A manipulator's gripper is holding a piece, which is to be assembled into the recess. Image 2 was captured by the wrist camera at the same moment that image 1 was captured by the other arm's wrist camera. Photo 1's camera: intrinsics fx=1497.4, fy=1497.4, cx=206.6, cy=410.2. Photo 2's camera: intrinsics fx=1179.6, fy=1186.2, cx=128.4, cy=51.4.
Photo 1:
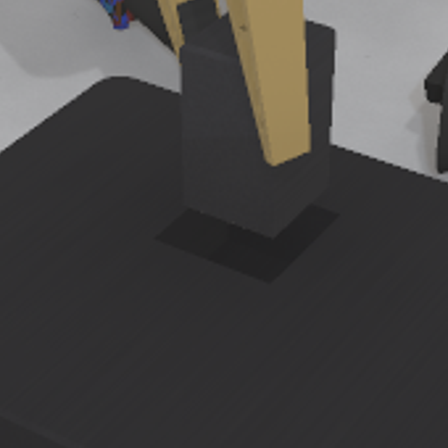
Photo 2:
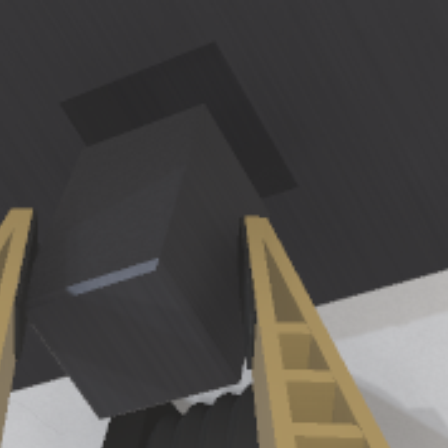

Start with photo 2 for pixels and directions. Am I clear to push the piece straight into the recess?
Yes. It's lined up and straight, so push it straight in.

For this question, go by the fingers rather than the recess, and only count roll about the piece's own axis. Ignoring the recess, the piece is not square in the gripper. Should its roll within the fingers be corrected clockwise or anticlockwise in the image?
Clockwise
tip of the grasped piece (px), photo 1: (256, 199)
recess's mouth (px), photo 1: (247, 226)
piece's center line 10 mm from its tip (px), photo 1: (257, 151)
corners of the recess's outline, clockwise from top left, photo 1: (153, 238), (227, 174), (341, 214), (270, 284)
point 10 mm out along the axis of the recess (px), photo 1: (248, 180)
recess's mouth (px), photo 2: (178, 144)
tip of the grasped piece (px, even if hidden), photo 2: (177, 178)
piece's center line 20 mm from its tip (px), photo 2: (148, 274)
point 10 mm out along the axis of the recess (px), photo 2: (164, 187)
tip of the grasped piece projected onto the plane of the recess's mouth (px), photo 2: (183, 157)
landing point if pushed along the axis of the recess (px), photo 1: (256, 221)
